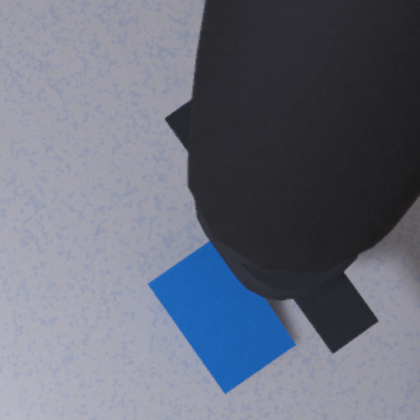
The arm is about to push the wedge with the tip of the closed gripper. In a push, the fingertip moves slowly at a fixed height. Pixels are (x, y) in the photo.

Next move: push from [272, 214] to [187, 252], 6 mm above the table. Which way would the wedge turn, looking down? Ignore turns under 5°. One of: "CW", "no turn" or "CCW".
CCW
